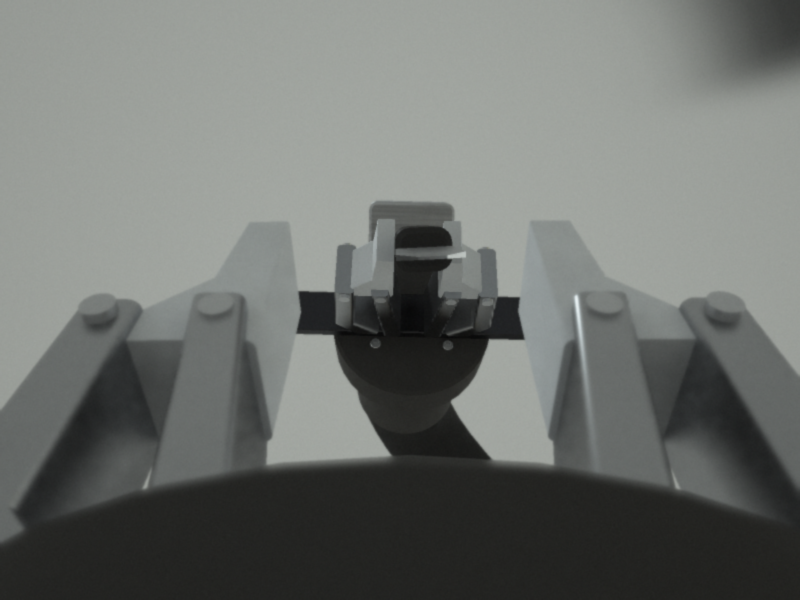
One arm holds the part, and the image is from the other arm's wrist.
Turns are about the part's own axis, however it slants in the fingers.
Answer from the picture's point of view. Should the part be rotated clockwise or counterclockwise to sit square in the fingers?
clockwise
